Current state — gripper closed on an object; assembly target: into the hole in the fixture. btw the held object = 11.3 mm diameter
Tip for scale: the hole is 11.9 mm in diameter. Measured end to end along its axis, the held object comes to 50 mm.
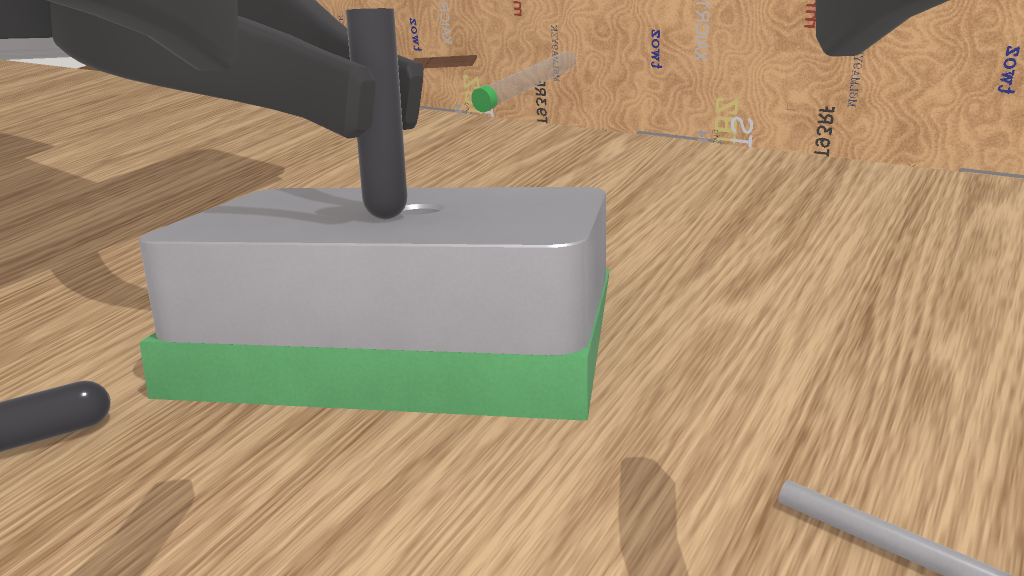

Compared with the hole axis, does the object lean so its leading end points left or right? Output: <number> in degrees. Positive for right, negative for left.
0

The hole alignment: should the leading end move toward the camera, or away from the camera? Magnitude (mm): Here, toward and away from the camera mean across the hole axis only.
away, 9.8 mm

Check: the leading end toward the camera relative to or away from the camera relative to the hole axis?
toward
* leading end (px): (386, 218)
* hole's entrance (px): (418, 209)
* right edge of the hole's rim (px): (440, 207)
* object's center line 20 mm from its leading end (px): (380, 138)
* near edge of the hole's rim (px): (419, 213)
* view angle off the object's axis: 79 degrees
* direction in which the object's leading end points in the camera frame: [0.03, 0.95, 0.30]
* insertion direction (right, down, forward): [0.04, 0.95, 0.31]

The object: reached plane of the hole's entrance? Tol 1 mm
yes
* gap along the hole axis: 0.1 mm
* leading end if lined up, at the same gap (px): (418, 208)
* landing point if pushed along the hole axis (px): (386, 218)
